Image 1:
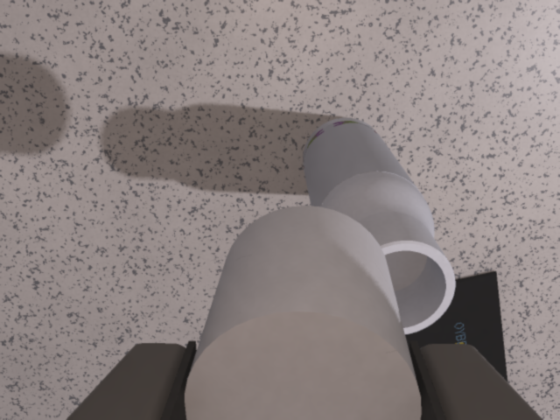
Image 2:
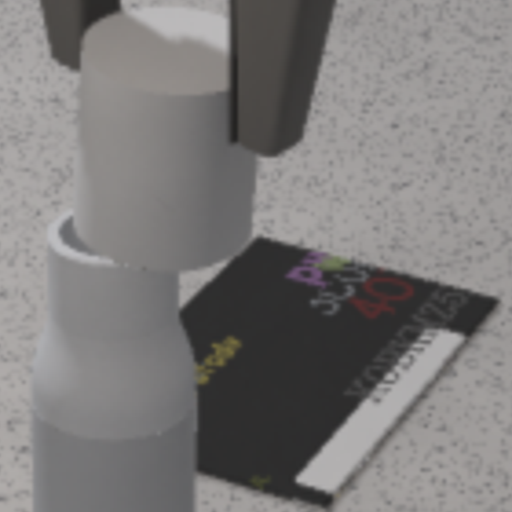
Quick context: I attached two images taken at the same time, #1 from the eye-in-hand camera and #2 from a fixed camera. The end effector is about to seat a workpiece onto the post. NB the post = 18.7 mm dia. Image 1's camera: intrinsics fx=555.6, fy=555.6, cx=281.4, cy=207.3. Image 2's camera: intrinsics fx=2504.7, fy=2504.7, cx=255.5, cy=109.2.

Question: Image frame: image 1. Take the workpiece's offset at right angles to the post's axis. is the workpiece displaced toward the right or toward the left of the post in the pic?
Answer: toward the left
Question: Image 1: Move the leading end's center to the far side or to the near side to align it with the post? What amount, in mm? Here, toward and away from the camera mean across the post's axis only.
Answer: 13 mm to the far side
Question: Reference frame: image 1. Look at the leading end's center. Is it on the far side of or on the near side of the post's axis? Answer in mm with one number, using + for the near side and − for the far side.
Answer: 13
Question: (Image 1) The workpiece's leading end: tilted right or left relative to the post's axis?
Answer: Right
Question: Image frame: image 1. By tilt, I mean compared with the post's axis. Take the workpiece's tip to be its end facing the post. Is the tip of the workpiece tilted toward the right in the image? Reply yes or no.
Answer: yes
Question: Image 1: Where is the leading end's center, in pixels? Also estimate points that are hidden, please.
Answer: (305, 281)
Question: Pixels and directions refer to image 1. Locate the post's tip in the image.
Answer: (401, 290)
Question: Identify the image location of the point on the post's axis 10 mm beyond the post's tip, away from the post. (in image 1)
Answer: (416, 325)
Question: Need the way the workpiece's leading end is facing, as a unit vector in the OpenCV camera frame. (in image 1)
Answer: [0.06, -0.38, 0.92]
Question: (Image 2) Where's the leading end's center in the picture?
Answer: (162, 224)
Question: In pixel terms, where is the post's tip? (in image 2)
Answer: (112, 231)
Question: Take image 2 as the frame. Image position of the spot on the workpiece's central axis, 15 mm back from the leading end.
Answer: (169, 126)
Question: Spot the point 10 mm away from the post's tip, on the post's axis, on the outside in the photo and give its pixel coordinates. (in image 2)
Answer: (112, 168)
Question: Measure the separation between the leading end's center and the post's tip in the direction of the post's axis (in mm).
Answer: 11
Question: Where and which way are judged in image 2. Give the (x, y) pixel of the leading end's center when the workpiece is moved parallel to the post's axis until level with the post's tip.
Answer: (162, 294)
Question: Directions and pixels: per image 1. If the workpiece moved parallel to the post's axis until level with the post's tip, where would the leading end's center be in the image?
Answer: (301, 247)
